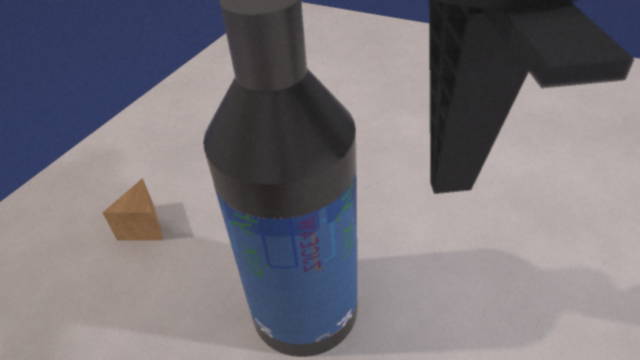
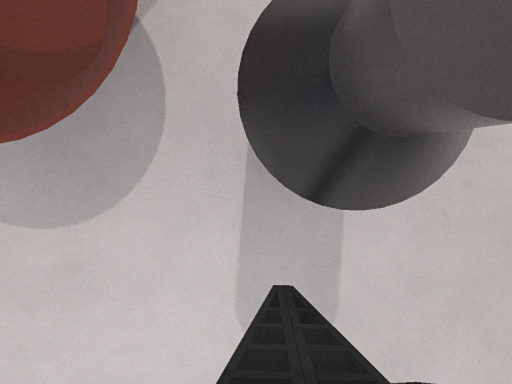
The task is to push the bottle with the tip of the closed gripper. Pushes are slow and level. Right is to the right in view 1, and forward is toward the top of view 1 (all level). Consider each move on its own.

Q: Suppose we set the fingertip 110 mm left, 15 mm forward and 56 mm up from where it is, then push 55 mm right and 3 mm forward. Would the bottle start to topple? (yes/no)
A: yes

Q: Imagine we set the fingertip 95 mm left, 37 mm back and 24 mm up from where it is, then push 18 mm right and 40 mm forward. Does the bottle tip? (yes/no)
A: yes
